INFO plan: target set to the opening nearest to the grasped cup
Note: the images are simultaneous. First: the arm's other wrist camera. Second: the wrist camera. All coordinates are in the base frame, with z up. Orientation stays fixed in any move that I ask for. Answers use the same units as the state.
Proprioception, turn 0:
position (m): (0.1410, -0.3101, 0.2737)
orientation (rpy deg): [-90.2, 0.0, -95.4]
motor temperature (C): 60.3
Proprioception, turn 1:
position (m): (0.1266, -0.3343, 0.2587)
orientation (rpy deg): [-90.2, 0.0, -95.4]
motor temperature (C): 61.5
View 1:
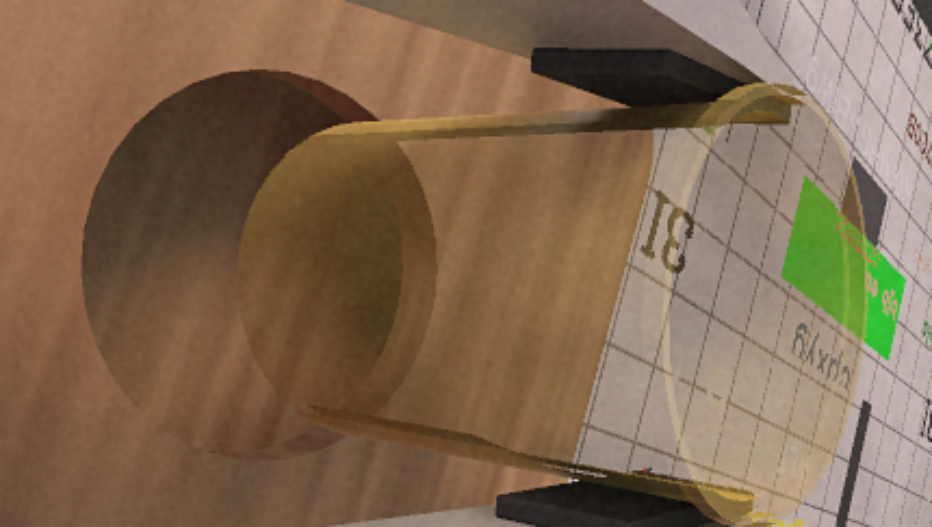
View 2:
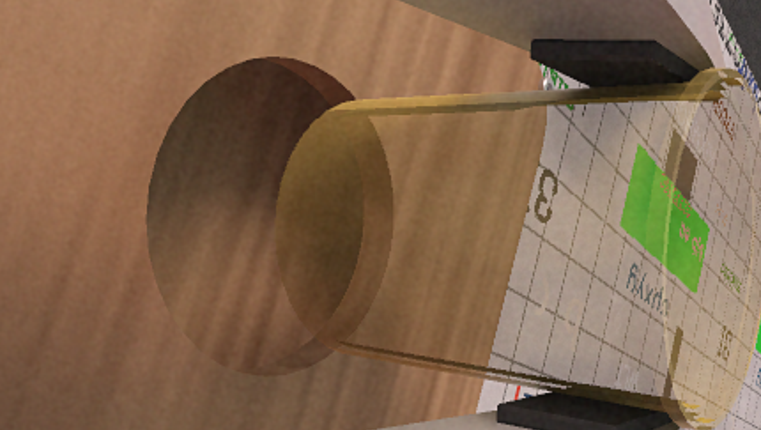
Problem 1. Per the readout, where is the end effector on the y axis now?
-0.3343
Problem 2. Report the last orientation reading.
[-90.2, 0.0, -95.4]
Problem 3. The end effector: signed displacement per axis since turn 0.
(-0.0144, -0.0242, -0.0150)
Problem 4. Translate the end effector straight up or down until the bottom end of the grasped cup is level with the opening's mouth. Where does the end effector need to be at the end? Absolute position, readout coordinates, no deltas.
(0.1266, -0.3343, 0.2433)
